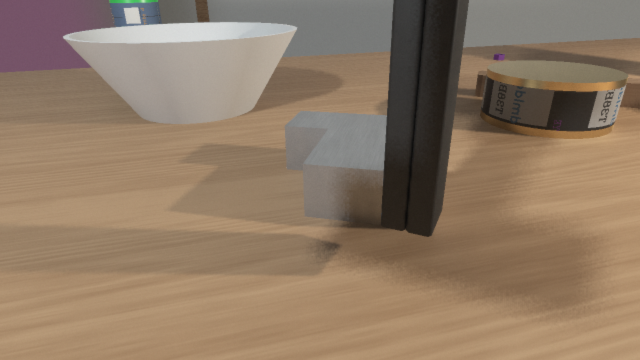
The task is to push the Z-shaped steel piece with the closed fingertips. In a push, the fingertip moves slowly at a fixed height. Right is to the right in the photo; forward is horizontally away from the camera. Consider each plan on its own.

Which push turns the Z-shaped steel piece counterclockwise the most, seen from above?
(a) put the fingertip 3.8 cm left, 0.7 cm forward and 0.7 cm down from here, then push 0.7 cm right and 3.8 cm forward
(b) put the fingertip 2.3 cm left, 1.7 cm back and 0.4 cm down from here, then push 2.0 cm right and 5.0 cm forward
(b)

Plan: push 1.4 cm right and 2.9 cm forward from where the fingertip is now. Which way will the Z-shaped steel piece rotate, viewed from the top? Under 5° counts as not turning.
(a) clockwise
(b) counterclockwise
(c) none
b

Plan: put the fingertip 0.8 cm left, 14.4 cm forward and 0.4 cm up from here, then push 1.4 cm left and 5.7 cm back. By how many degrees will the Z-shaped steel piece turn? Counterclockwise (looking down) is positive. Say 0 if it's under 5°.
7

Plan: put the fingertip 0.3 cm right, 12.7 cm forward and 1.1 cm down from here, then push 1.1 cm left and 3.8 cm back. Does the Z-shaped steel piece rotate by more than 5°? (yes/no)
no

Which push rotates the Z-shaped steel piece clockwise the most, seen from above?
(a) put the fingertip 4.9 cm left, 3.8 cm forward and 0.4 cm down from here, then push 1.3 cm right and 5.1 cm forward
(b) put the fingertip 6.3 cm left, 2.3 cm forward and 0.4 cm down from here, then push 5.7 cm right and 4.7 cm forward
(a)
